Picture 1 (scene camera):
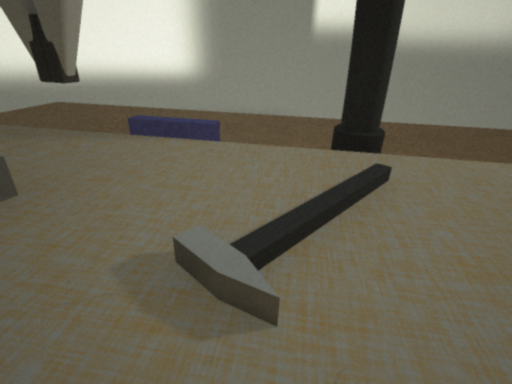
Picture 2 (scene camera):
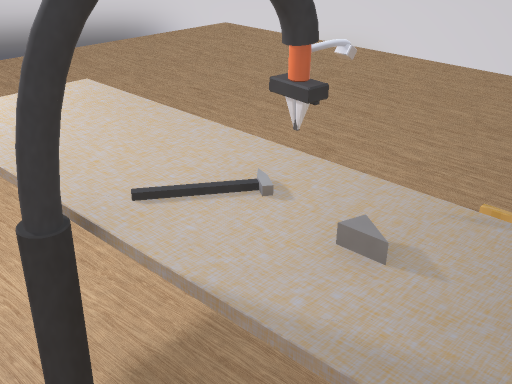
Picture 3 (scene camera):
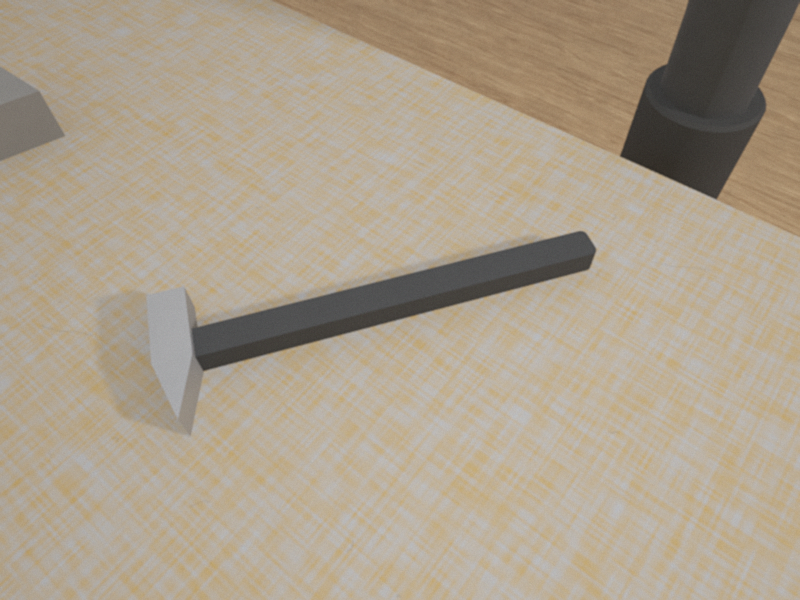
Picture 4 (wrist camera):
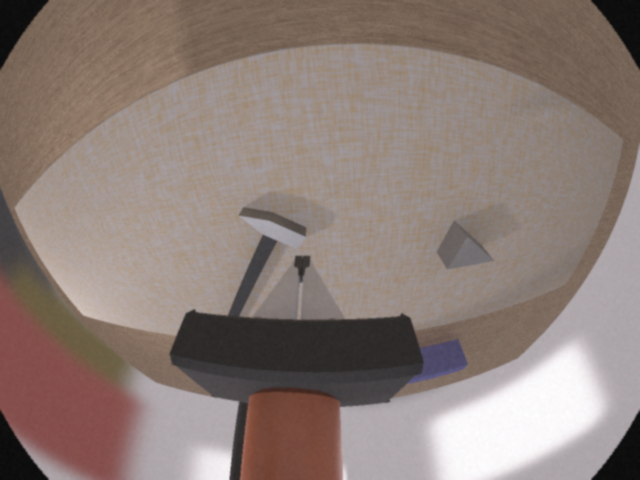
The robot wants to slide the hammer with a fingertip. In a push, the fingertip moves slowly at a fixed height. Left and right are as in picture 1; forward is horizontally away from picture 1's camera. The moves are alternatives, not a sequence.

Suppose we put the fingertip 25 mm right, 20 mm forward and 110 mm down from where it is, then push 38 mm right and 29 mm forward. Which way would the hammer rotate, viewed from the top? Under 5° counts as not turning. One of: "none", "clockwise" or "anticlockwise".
none

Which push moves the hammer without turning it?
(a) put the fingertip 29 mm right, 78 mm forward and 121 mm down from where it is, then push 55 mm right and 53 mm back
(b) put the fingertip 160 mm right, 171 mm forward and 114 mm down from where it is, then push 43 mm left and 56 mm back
(b)

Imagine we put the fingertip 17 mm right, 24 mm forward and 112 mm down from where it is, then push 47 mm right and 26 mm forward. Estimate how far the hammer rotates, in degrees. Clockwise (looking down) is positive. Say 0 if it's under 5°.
0
